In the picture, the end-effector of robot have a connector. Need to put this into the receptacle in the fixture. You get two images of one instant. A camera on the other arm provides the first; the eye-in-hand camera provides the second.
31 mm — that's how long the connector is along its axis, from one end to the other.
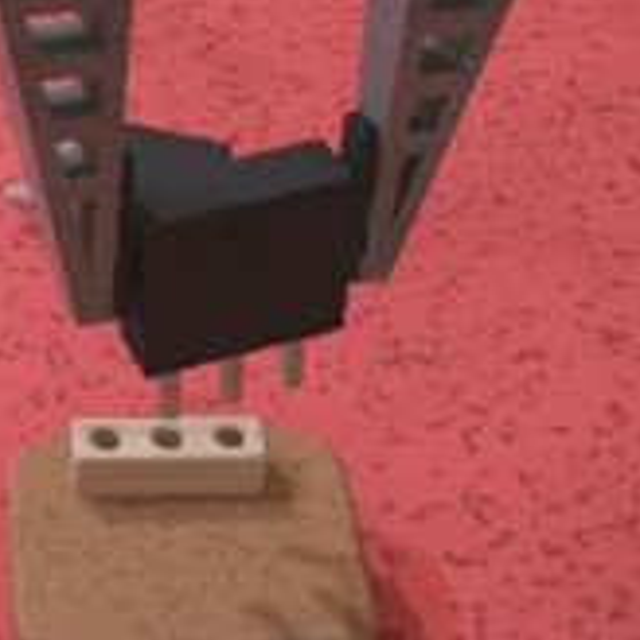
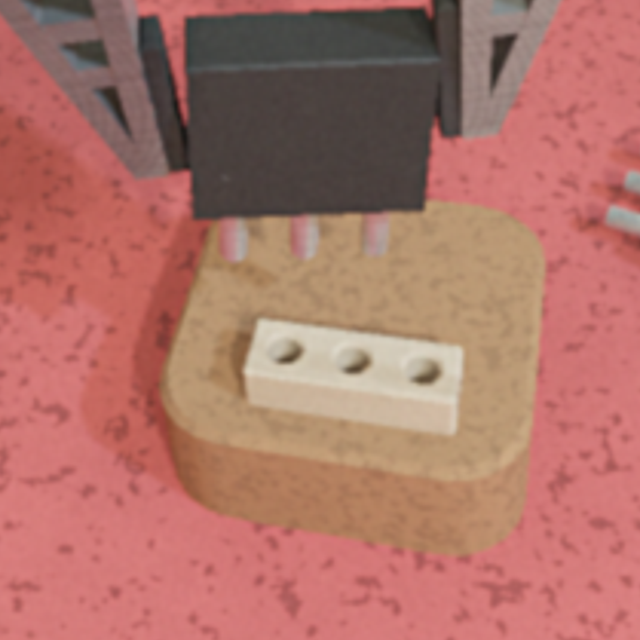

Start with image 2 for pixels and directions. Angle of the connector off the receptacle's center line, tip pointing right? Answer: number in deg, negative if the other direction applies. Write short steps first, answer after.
Tip at (303, 248)
30 mm back along its center line: (308, 44)
If it were straight, that would be at (288, 42)
The difference has a component of 19.7 px right
At about 9.97 px/mm, that's 19.7 / 9.97 = 2.0 mm
Its back end leans asin(2.0 / 30) = 4° that way, so its tip points left
Answer: -4
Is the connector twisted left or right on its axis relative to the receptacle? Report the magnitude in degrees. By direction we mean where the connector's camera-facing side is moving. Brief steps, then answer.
Across its tip, its midline runs from (221, 251) to (386, 245)
Matched to the receptacle, that would run from (223, 235) to (386, 262)
So it's rolled about 16° right
Answer: Right, 16°
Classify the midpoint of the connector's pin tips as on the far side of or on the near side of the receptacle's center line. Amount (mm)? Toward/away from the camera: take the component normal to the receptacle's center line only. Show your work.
Image 2: tip at (303, 248), receptacle at (352, 358)
Image 1: tip at (230, 396), receptacle at (169, 436)
Let g be the gap along the axis, d the offset away from image 2's camera, and s the offset to the right in image 2
s ≈ -4.8 mm
In image 2 it looks 12.3 mm out along the axis: 0.63 g + 0.78 d + 0.02 s = 12.3
In image 1 it looks 5.5 mm out along the axis: 0.75 g - 0.61 d - 0.24 s = 5.5
Solving: g = 11.3 mm, d = 6.8 mm
Answer: Far side, 6.8 mm
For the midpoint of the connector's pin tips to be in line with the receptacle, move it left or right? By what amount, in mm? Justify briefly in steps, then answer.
Tip at (303, 248), receptacle at (352, 358)
Gap along the axis ≈ 11.3 mm
Pushed straight in, it lands at (308, 313)
Its miss has a component of 41.3 px left
Scale that way ≈ 8.57 px/mm
Offset = 41.3 / 8.57 = 4.8 mm
Answer: Right, 4.8 mm
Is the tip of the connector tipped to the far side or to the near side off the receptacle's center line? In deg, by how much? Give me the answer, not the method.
Far side, 1°
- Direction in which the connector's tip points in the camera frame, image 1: [0.05, 0.69, 0.72]
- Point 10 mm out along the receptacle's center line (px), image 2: (349, 299)
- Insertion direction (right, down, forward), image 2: [0.11, 0.78, 0.61]
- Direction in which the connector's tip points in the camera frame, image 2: [0.04, 0.78, 0.63]
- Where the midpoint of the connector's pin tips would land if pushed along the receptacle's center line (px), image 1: (222, 465)
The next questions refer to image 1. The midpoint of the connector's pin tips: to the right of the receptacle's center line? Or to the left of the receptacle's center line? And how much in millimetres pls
Right, 7.0 mm
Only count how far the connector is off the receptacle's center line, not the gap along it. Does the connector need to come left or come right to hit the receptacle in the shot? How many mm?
Left, 7.0 mm
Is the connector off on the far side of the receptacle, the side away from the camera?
No
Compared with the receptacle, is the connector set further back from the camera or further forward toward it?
Further forward
